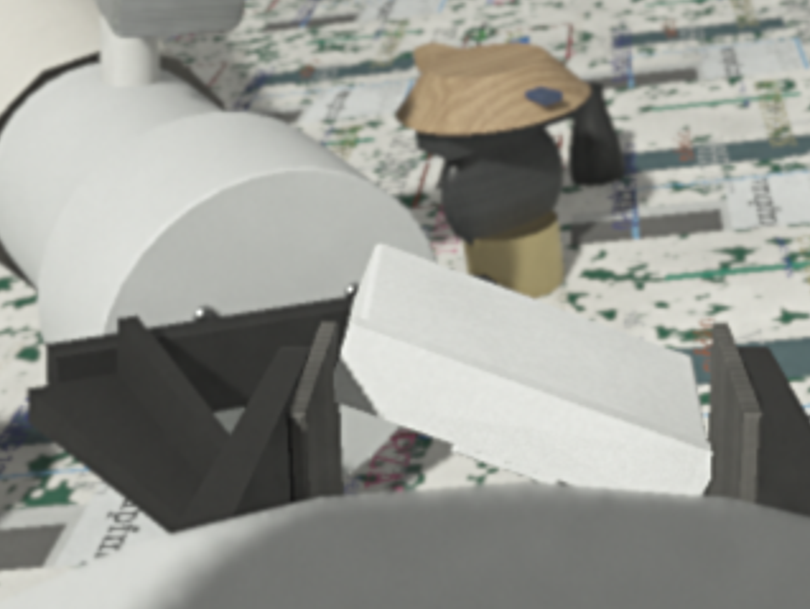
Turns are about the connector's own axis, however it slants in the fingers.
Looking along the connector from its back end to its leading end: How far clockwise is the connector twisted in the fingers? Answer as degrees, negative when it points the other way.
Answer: 22
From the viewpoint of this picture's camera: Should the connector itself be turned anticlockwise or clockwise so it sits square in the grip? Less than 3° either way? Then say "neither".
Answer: Anticlockwise
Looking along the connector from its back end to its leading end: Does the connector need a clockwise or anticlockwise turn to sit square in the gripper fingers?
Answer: Anticlockwise
